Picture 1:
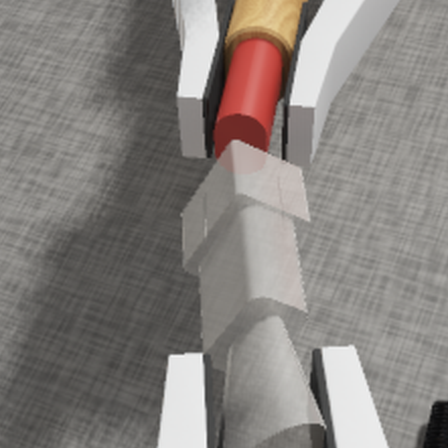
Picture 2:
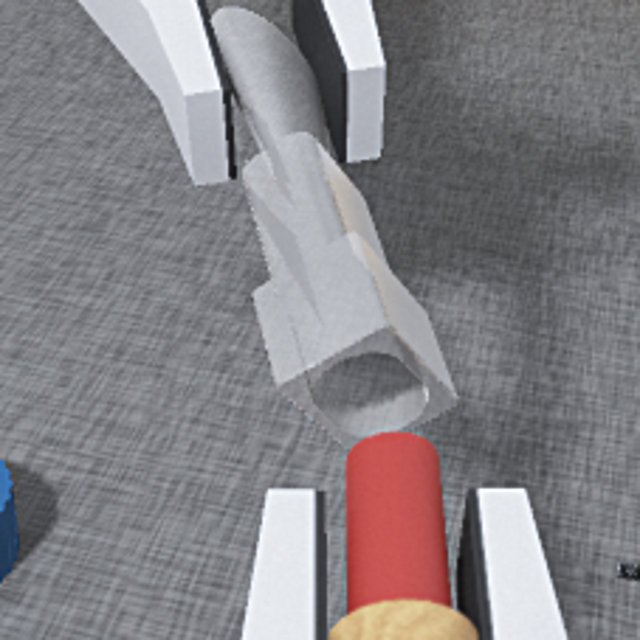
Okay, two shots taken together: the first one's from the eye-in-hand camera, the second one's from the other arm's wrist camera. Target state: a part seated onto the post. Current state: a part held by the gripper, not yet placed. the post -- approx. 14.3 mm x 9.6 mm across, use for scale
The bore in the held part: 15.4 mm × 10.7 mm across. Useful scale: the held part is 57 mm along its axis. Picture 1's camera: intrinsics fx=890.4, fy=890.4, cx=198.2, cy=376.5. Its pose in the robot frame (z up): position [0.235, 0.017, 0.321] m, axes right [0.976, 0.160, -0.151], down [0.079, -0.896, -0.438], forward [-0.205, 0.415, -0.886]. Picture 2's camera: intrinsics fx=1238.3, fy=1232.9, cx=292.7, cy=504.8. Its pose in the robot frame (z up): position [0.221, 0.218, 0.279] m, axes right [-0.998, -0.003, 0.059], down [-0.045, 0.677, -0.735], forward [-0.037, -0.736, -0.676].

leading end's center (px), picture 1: (240, 192)
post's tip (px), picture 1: (240, 145)
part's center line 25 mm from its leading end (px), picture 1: (250, 296)
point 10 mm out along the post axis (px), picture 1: (231, 184)
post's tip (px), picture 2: (391, 478)
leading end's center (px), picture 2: (371, 396)
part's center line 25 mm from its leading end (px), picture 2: (321, 239)
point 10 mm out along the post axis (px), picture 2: (388, 408)
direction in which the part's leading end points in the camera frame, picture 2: [0.21, 0.81, -0.55]
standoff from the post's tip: 11.7 mm
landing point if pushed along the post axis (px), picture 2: (374, 477)
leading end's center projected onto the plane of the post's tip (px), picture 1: (250, 145)
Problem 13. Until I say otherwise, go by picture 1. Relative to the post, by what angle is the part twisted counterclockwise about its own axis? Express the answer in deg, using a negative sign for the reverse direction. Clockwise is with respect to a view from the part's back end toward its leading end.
-31
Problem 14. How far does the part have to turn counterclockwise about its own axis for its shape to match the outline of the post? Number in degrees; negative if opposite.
31
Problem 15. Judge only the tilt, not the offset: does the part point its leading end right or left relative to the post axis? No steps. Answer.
left
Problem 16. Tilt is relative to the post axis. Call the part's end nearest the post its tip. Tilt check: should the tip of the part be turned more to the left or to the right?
right
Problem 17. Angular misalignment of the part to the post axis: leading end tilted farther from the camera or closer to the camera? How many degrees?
8° farther
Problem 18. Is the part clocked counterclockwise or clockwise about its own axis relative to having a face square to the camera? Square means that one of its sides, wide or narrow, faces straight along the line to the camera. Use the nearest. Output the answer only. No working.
clockwise
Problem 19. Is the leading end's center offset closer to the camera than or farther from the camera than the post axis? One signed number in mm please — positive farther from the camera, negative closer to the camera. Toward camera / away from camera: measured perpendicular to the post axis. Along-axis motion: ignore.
-0.4
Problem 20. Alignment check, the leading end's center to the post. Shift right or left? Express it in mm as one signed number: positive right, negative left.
-1.7
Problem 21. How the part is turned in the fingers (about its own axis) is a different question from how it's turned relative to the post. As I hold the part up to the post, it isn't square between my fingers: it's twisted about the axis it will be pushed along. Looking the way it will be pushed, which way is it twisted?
Clockwise
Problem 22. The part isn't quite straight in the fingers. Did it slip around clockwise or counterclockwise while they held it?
It slipped around clockwise, 31 degrees.
